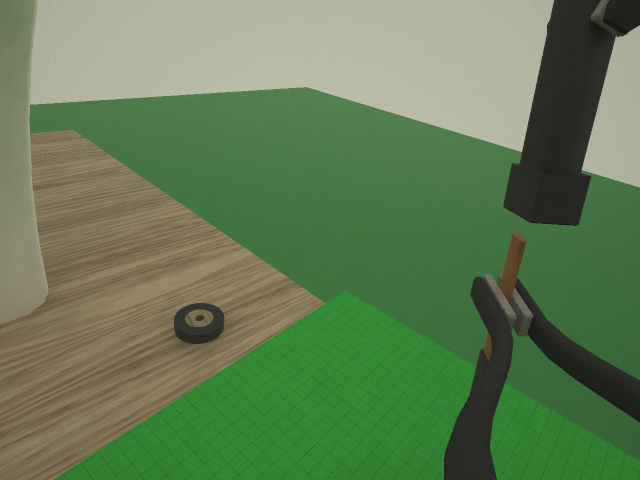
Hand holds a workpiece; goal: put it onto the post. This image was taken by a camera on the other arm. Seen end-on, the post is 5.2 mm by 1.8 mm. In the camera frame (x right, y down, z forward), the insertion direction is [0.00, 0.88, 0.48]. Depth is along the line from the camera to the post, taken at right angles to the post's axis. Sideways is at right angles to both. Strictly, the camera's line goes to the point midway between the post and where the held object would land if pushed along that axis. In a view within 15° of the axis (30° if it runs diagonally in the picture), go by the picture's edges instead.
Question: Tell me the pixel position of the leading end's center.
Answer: x=538, y=216

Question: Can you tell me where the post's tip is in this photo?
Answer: x=519, y=236

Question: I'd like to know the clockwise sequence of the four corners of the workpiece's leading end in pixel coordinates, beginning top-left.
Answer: x=501, y=207, x=545, y=209, x=580, y=226, x=529, y=223

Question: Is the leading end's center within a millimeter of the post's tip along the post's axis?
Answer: no

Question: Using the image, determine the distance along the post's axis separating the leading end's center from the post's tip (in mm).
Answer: 7.5 mm

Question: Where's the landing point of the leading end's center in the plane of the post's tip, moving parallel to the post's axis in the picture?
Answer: x=529, y=246

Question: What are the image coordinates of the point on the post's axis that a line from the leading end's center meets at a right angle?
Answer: x=527, y=207

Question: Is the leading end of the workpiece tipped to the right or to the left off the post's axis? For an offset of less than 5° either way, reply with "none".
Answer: none

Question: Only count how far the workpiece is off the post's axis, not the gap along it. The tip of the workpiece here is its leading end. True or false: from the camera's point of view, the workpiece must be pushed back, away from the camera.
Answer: True

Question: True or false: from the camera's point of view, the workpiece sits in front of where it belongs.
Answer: True

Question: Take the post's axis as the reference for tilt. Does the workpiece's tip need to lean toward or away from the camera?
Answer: It needs to lean away from the camera.

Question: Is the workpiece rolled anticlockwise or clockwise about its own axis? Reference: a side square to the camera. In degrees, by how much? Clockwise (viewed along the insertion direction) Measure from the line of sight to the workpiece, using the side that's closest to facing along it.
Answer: anticlockwise, 29°
